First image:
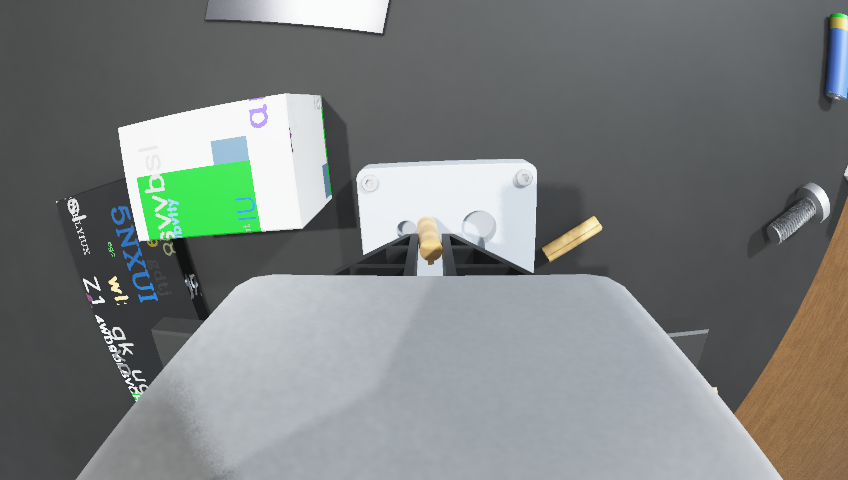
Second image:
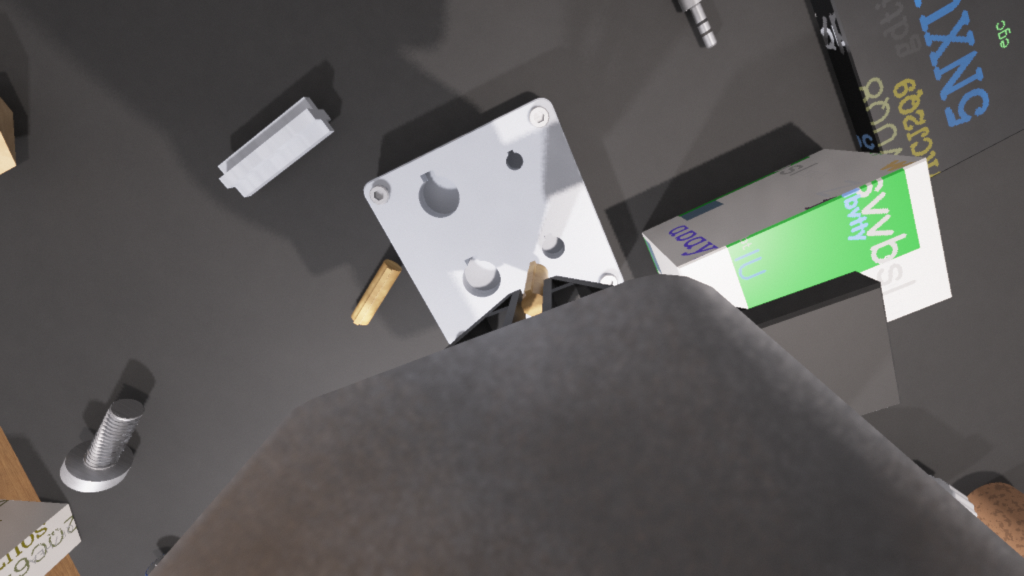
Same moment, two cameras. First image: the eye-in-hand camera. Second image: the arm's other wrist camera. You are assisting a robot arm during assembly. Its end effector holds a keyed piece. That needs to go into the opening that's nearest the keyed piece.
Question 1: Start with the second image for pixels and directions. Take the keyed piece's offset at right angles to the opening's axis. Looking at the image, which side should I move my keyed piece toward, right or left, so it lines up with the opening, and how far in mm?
Right, 6.5 mm
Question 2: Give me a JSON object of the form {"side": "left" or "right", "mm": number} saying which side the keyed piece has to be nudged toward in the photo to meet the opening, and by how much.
{"side": "right", "mm": 6.5}
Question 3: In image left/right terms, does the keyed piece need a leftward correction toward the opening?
No
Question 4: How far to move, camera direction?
6.4 mm toward the camera.
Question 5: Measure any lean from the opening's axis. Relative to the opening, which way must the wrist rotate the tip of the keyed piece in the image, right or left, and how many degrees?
Left, 3 degrees
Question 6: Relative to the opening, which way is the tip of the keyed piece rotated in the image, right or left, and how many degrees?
Right, 3 degrees
